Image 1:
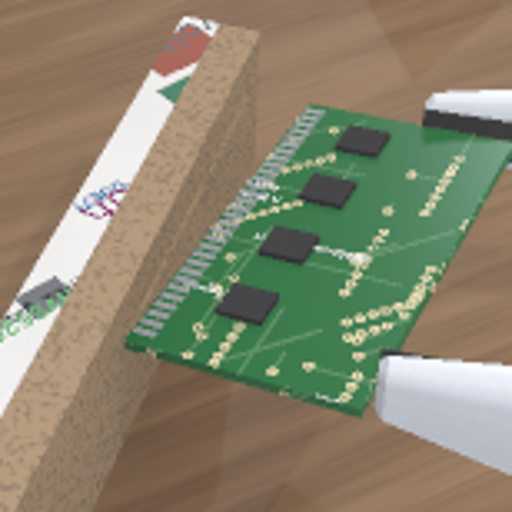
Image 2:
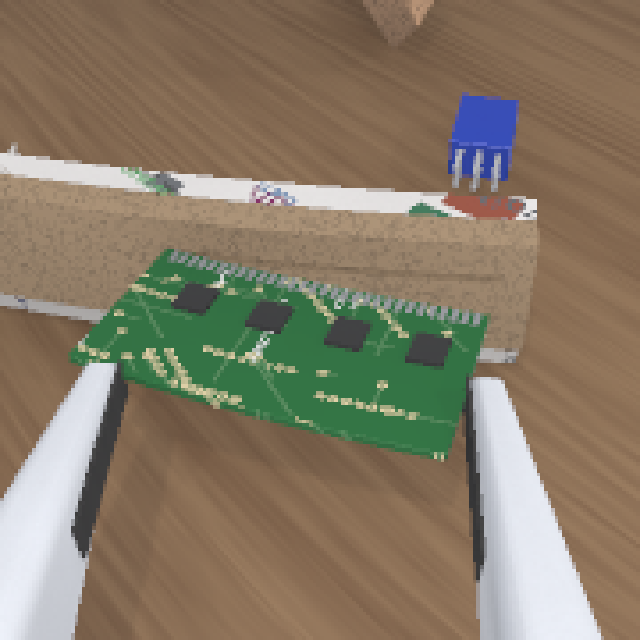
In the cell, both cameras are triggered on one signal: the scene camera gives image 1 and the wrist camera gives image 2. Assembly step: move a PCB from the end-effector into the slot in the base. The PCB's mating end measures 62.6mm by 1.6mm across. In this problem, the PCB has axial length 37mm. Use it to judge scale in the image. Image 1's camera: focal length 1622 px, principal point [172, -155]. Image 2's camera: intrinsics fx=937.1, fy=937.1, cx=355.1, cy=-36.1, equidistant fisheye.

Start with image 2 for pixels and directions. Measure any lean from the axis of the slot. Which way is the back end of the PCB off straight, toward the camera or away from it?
Toward the camera, by 8°.
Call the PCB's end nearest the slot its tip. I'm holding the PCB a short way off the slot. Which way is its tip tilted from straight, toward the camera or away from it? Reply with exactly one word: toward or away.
away
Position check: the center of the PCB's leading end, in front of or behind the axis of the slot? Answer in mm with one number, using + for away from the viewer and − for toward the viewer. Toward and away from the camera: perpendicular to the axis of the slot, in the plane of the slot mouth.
-0.6
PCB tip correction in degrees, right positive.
-11
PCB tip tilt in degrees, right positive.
11
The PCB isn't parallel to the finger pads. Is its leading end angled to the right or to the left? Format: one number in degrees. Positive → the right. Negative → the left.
15
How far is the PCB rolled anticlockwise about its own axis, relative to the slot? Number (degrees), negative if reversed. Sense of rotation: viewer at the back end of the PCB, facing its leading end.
0
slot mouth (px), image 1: [193, 203]
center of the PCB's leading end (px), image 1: [224, 214]
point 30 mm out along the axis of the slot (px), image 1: [377, 247]
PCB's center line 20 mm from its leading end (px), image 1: [340, 242]
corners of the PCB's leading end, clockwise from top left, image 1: [305, 106], [306, 114], [128, 344], [126, 335]
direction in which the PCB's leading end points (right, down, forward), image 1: [-0.86, -0.10, 0.50]
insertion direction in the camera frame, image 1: [-0.95, -0.16, 0.28]
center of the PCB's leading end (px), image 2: [320, 286]
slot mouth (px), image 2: [334, 269]
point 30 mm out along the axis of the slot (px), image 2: [310, 389]
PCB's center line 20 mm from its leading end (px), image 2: [282, 349]
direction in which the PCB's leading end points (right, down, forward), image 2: [0.28, -0.24, 0.93]
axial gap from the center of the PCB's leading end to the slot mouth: 5.8 mm
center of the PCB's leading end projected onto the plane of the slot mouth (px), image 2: [325, 265]
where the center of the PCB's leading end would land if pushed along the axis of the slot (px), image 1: [190, 206]
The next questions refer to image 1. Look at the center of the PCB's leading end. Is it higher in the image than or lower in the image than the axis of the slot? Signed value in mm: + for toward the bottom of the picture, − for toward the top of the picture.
0.5
